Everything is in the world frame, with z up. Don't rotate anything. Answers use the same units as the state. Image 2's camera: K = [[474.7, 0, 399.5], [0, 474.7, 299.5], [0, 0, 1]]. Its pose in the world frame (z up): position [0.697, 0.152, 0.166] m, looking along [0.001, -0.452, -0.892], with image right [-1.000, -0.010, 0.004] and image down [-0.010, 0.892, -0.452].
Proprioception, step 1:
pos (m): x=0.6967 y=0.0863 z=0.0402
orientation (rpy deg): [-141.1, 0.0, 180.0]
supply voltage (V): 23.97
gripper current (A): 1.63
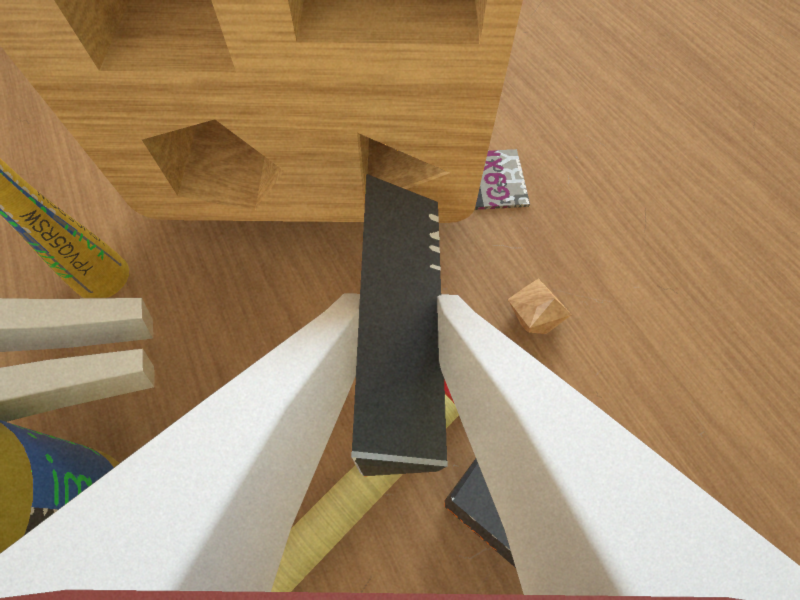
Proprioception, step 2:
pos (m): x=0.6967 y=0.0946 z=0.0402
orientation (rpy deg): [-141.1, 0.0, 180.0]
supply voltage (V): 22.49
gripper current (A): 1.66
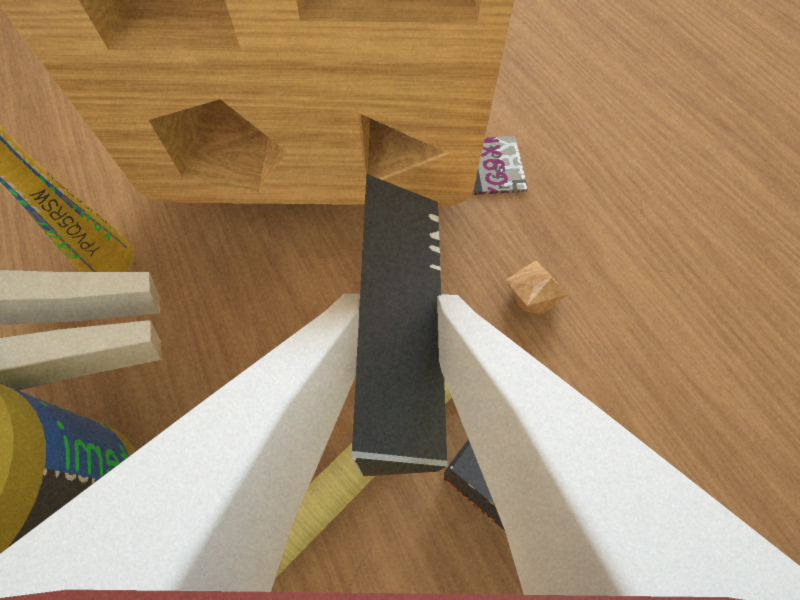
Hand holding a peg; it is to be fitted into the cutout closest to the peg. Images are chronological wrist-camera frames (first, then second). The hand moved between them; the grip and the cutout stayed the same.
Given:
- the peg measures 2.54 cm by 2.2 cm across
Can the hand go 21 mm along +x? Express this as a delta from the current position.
x=0.0210 y=0.0000 z=0.0000
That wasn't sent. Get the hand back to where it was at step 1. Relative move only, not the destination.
x=0.0000 y=-0.0083 z=0.0000
